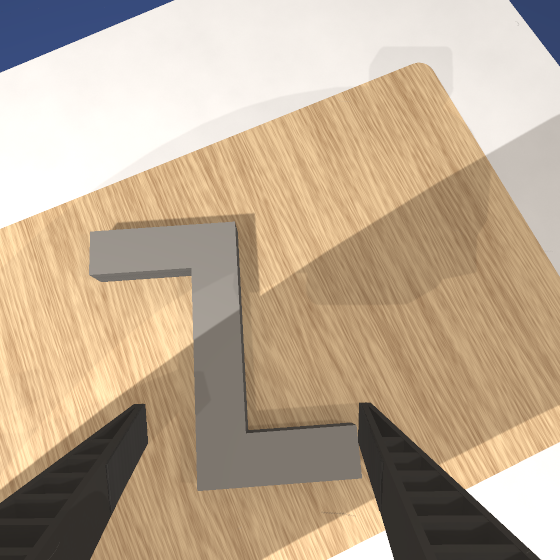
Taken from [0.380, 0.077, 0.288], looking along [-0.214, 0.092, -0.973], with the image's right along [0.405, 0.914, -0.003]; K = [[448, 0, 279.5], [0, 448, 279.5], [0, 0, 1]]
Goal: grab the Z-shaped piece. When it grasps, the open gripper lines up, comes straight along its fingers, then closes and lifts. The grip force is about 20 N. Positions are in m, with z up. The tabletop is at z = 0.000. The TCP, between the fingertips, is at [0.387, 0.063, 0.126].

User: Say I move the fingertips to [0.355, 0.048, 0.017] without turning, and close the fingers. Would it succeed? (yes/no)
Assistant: yes
